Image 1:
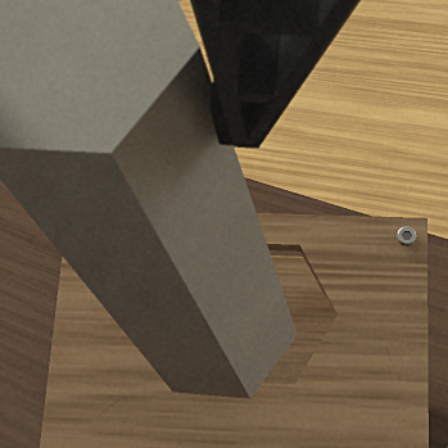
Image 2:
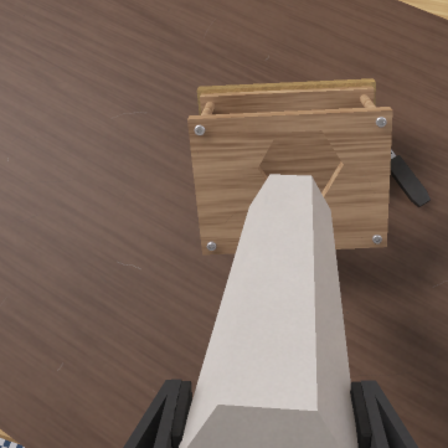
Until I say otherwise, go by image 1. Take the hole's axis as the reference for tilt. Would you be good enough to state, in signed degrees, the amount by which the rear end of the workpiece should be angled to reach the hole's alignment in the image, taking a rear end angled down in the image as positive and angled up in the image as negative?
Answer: +5°

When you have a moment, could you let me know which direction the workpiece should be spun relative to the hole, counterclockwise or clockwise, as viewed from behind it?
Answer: Counterclockwise

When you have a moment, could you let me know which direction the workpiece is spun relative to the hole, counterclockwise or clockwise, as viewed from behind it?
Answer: Clockwise

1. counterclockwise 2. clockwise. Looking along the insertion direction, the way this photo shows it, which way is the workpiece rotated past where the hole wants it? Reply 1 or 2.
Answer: 2

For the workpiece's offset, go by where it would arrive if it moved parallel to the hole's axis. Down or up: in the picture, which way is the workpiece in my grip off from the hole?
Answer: down

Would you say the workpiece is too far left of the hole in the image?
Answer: Yes

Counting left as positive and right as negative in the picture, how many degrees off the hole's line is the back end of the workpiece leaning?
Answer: 4°

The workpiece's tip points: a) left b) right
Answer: b

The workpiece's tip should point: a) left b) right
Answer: a
